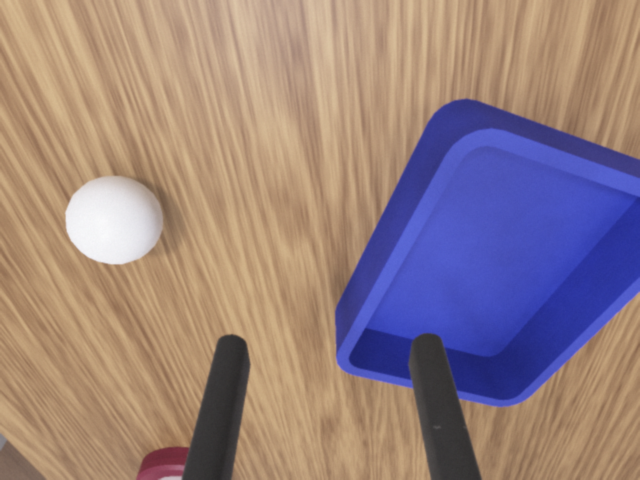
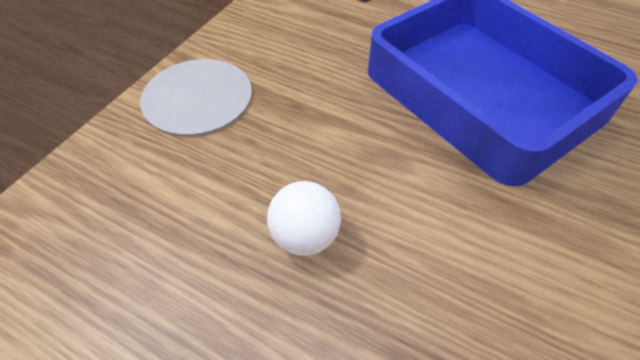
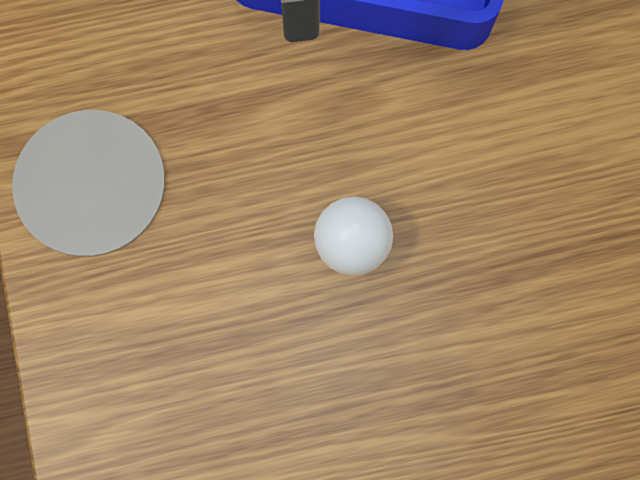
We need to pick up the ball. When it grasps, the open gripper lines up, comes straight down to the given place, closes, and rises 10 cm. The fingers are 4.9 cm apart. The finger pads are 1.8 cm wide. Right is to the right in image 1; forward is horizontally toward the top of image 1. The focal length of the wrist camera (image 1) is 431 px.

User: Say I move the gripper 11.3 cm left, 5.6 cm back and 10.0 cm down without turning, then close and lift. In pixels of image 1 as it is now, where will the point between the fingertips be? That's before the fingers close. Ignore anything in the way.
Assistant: (128, 275)

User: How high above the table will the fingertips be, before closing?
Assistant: 2.8 cm

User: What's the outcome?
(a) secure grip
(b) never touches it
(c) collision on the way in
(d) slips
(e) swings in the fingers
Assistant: b
